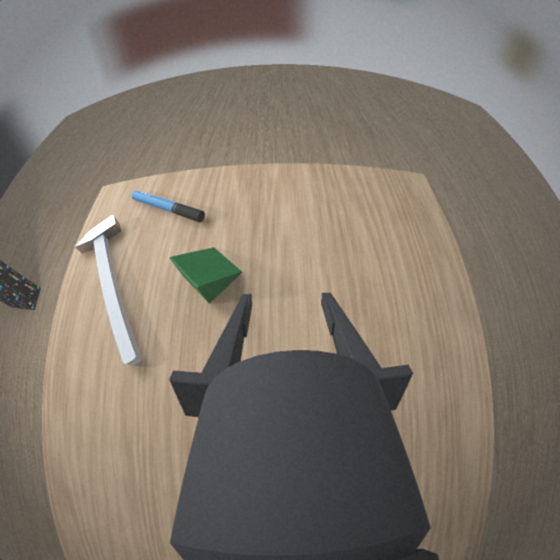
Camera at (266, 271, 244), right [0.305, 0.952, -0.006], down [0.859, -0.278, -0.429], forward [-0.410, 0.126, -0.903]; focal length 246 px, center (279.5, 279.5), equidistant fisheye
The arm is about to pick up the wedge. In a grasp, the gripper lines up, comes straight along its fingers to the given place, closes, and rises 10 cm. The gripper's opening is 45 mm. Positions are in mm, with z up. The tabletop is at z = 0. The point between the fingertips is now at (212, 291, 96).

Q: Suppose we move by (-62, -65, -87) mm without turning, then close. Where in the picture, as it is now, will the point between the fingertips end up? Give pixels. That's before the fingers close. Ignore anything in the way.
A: (208, 293)

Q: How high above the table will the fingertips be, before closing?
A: 9 mm

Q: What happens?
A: It slips out as the fingers close.

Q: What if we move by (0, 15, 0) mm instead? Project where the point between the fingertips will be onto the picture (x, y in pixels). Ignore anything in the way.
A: (308, 292)

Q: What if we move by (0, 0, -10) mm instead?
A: (286, 304)
